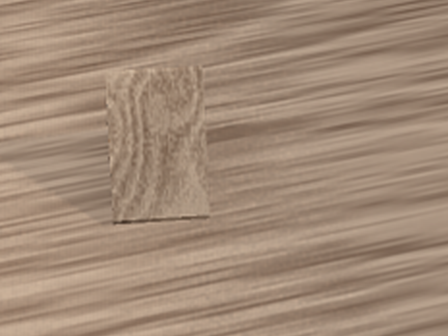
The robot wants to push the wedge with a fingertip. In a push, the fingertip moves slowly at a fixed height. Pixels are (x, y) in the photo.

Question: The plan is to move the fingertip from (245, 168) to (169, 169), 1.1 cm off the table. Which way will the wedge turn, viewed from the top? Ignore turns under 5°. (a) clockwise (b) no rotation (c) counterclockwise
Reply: a
